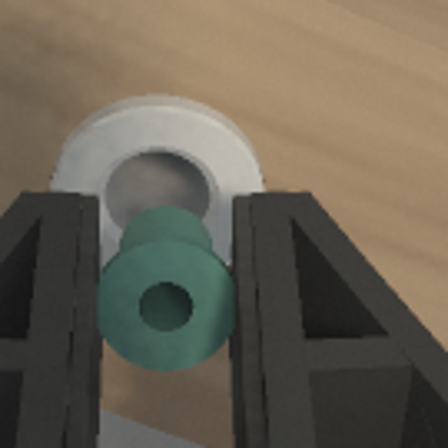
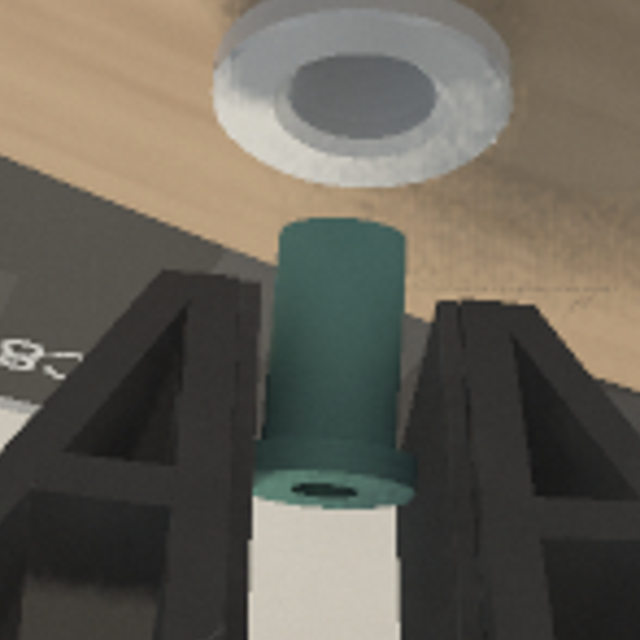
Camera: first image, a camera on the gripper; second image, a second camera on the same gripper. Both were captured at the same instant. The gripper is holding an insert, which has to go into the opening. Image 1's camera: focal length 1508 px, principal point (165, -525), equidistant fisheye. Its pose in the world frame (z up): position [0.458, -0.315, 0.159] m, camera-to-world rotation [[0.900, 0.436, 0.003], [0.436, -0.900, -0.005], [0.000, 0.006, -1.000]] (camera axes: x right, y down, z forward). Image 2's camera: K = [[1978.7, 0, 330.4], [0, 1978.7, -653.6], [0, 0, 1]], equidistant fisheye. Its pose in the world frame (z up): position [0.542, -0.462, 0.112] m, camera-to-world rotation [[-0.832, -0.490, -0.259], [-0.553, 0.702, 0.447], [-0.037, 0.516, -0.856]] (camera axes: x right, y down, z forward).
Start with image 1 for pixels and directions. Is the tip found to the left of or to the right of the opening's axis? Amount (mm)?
Right, 0.8 mm
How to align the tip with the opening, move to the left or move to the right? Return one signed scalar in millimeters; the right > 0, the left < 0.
-0.8
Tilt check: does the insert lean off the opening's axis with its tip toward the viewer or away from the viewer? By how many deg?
Away, 13.8°
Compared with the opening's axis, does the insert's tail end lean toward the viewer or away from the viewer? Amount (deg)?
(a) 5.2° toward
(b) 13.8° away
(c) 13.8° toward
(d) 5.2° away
c
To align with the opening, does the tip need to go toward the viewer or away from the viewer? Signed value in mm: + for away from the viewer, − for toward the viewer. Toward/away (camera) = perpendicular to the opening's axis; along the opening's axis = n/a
0.6
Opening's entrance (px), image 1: (157, 201)
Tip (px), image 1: (165, 249)
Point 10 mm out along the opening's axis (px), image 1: (156, 254)
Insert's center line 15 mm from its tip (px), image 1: (165, 302)
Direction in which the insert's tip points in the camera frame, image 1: [0.00, 0.23, 0.97]
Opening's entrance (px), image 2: (362, 107)
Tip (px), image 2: (343, 238)
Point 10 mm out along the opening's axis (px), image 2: (357, 235)
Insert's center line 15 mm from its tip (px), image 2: (326, 471)
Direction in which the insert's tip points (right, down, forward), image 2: [0.07, -0.70, 0.71]
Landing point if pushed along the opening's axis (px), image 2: (348, 111)
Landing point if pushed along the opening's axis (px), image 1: (165, 196)
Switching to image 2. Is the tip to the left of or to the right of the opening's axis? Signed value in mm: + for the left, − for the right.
0.8
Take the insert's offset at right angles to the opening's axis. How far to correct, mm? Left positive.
-0.8 mm
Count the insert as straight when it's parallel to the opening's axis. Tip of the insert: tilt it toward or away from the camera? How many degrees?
Away, 13.7°
